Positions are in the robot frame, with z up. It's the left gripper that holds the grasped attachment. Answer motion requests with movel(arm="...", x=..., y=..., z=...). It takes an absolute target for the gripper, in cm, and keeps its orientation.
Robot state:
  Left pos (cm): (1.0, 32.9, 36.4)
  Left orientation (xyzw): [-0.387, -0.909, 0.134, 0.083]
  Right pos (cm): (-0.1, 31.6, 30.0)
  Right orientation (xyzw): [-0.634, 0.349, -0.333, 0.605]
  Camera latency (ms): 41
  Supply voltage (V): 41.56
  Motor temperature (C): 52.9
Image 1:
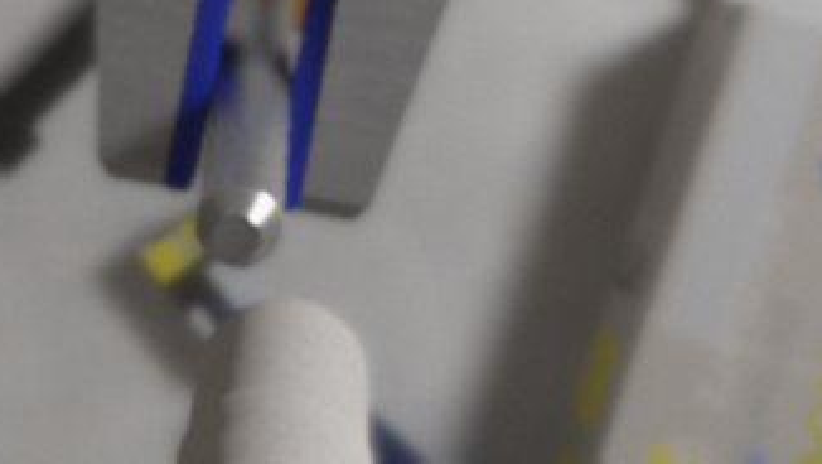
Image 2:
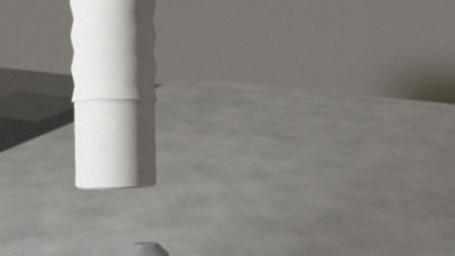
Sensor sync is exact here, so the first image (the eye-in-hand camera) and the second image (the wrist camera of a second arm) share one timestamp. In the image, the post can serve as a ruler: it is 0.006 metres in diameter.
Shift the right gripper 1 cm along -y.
movel(arm="right", x=-0.1, y=30.6, z=30.0)
